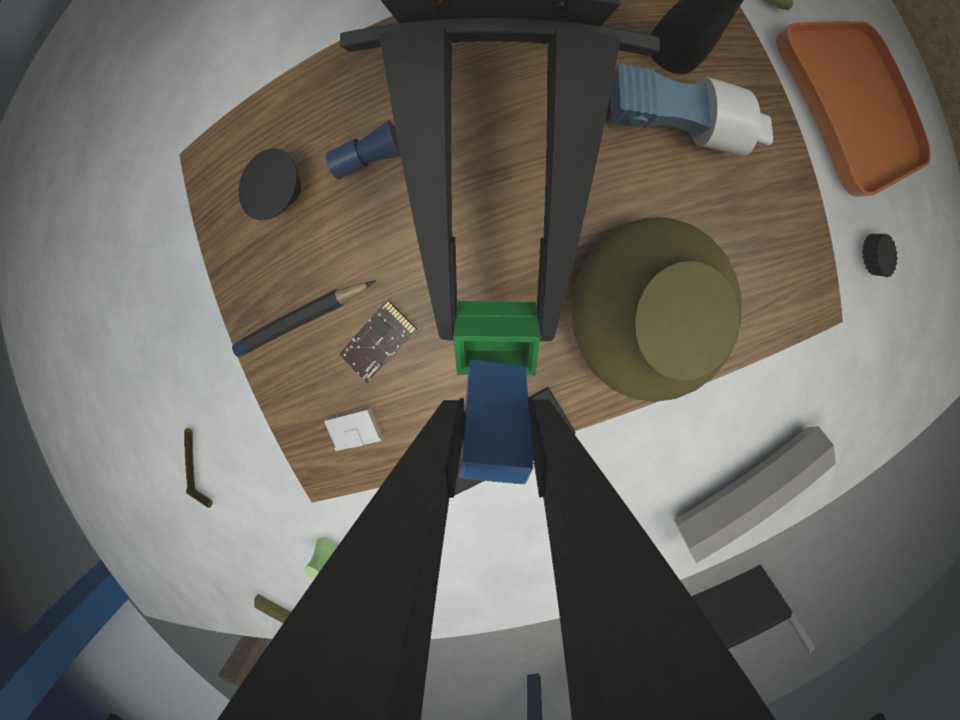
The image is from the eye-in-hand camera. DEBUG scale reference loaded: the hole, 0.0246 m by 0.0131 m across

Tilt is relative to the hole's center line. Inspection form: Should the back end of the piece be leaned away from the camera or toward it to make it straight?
The back end should be leaned 3° away from the camera.

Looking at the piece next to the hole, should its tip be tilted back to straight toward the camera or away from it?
Its tip should be tilted back toward the camera.

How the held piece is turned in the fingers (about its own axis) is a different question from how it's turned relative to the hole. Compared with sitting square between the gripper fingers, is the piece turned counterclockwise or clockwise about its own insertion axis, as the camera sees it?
Clockwise

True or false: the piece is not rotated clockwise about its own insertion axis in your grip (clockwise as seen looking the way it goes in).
False
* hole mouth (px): (496, 357)

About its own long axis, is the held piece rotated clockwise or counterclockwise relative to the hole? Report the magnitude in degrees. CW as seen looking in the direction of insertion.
10° clockwise

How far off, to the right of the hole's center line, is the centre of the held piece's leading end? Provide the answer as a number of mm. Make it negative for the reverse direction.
0
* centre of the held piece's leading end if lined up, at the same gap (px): (496, 371)
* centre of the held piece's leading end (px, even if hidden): (496, 370)
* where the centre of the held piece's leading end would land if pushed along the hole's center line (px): (496, 356)
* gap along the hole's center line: 7 mm
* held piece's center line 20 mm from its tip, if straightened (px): (496, 413)
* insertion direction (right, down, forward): [0.01, -0.69, 0.72]
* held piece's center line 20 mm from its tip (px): (496, 411)

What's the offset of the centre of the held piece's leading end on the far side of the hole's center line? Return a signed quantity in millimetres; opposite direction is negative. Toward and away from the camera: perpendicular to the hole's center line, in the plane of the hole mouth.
0

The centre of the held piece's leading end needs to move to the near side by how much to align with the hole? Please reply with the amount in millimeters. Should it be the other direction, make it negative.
0
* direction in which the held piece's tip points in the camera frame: [0.01, -0.65, 0.76]

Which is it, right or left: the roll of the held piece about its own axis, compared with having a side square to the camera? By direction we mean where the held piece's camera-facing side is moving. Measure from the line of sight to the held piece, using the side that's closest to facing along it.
right
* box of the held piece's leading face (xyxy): [470, 360, 522, 380]
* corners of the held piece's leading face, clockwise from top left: (473, 360), (522, 367), (518, 380), (470, 373)
